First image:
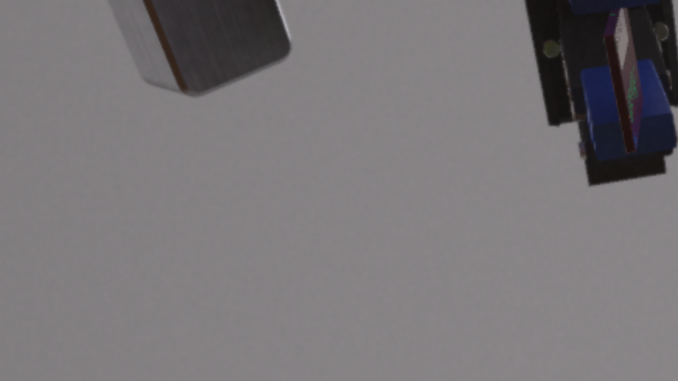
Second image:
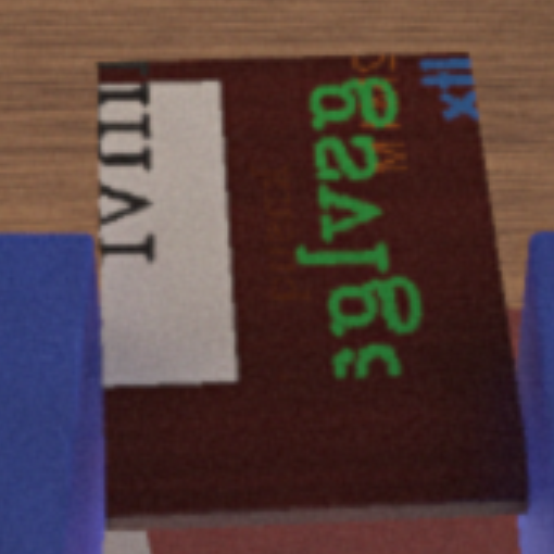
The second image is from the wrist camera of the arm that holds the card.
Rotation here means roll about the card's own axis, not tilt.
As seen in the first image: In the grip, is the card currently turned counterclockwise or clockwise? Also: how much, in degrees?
3° counterclockwise

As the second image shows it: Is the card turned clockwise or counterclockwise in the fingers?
Clockwise

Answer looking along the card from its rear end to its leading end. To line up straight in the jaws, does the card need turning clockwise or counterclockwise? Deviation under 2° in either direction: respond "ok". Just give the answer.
Counterclockwise

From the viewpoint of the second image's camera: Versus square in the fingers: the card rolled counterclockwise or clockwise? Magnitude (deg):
3° clockwise
